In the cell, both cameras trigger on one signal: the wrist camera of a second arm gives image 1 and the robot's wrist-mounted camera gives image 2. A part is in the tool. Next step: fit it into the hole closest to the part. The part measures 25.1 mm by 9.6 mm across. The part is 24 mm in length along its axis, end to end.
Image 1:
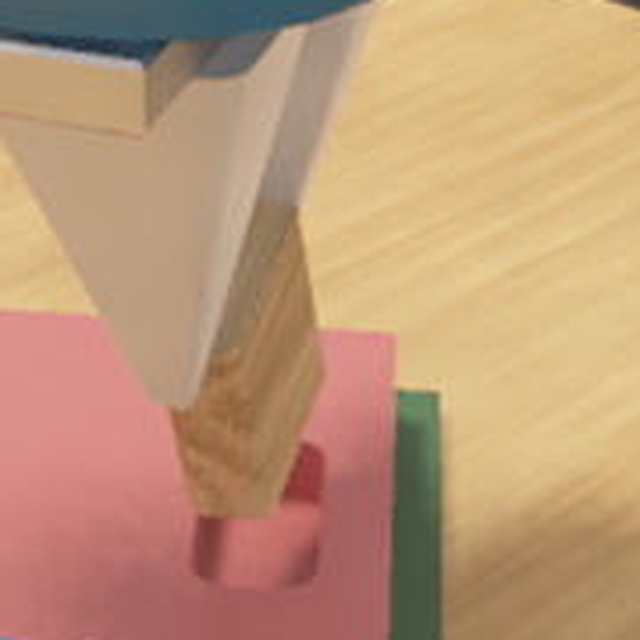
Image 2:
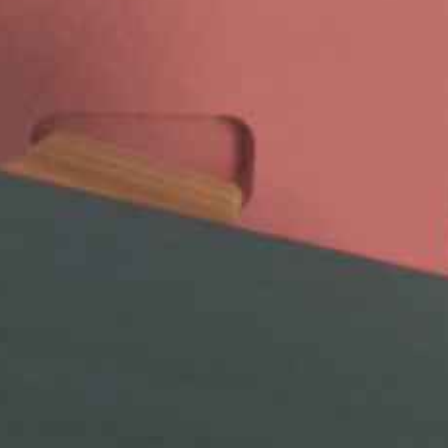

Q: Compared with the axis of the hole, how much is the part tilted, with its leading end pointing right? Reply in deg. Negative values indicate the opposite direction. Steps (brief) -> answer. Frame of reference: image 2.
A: Leading end at (136, 193)
10 mm back along its center line: (120, 213)
If it were straight, that would be at (137, 228)
The difference has a component of 16.1 px left
At about 8.78 px/mm, that's 16.1 / 8.78 = 1.8 mm
Its rear end leans asin(1.8 / 10) = 10° that way, so its leading end points right
So: 10
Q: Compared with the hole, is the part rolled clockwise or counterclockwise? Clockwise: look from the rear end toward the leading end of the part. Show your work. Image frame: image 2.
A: Across its leading end, its midline runs from (41, 163) to (234, 224)
Matched to the hole, that would run from (38, 185) to (238, 201)
So it's rolled about 13° clockwise
So: Clockwise
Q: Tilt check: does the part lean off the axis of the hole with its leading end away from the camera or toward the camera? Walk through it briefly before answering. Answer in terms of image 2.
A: Leading end at (136, 193)
10 mm back along its center line: (120, 213)
If it were straight, that would be at (137, 228)
The difference has a component of 14.0 px toward the camera
At about 8.18 px/mm, that's 14.0 / 8.18 = 1.7 mm
Its rear end leans asin(1.7 / 10) = 10° that way, so its leading end points away from the camera
So: Away
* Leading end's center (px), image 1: (260, 438)
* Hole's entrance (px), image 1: (260, 508)
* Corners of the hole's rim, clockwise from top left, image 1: (210, 433), (328, 441), (316, 591), (184, 582)
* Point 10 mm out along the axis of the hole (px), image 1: (263, 435)
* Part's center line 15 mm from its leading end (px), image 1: (240, 337)
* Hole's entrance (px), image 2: (142, 164)
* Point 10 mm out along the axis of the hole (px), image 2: (143, 194)
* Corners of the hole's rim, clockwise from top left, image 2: (30, 111), (256, 115), (251, 216), (30, 212)
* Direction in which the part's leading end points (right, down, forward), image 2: [0.20, -0.04, 0.98]
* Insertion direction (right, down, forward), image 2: [0.01, -0.21, 0.98]
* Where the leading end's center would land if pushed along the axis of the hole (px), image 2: (135, 162)
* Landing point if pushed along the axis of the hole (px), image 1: (258, 512)
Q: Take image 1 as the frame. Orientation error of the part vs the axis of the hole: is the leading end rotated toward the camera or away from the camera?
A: Away
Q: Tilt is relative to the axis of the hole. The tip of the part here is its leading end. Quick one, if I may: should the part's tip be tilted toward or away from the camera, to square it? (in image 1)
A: Toward
